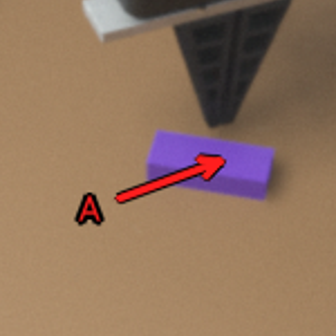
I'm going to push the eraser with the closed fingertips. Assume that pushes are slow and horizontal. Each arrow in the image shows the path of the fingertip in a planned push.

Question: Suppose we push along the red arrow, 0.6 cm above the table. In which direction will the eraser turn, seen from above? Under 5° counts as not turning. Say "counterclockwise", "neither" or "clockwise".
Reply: clockwise
